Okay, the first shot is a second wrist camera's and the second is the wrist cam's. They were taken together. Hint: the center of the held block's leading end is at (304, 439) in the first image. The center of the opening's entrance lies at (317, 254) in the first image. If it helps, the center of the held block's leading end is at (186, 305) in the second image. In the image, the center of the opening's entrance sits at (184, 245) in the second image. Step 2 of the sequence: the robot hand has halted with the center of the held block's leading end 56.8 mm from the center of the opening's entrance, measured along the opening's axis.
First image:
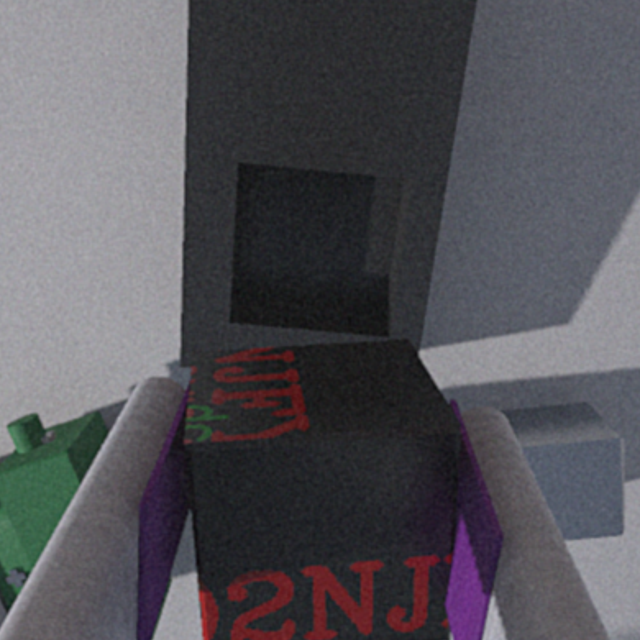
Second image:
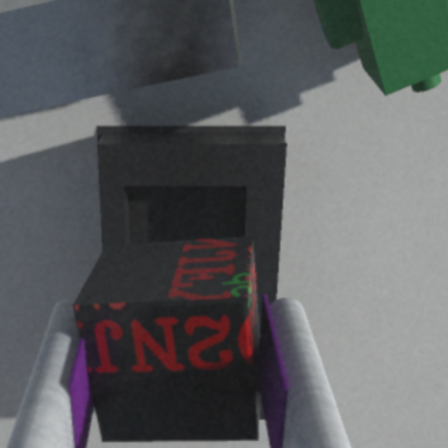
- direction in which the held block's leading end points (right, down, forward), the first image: [-0.11, -0.36, 0.93]
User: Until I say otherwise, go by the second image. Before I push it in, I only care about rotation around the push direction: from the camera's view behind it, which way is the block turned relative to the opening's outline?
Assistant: Counterclockwise
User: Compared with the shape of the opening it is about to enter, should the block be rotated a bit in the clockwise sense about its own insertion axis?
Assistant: Yes
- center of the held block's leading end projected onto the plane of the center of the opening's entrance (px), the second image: (184, 221)
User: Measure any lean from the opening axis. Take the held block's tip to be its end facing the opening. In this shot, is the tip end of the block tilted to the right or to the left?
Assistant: It's tilted to the right.
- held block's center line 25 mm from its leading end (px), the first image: (327, 552)
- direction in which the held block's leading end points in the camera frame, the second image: [0.14, -0.49, 0.86]
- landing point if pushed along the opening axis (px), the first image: (314, 285)
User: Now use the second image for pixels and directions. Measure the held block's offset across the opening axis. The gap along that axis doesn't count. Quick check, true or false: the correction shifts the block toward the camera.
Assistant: False
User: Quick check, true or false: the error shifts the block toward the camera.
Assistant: True
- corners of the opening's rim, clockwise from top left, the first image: (237, 162), (412, 179), (389, 337), (229, 322)
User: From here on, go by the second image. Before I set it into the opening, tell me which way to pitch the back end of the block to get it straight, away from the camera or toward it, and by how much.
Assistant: Toward the camera by 5°
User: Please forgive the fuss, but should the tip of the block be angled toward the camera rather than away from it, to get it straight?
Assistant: No
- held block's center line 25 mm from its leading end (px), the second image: (168, 376)
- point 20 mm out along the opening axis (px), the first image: (315, 291)
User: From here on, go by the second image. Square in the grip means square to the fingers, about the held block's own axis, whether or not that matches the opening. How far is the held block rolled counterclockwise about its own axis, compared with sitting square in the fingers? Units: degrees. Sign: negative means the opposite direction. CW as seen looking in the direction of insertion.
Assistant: +7
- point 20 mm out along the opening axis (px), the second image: (185, 270)
